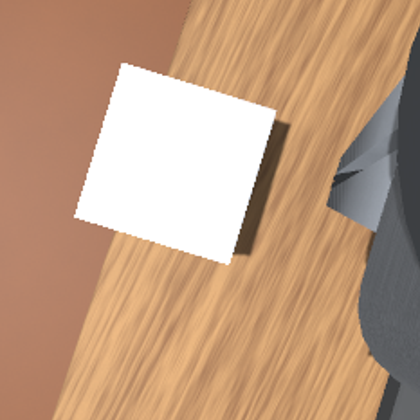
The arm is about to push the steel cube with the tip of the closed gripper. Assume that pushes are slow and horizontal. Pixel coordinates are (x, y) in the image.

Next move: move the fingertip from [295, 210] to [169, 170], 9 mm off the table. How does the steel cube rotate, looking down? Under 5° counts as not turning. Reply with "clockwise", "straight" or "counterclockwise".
straight

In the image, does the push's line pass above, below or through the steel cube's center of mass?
Through it

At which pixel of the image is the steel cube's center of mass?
[171, 168]

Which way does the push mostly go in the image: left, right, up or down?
left
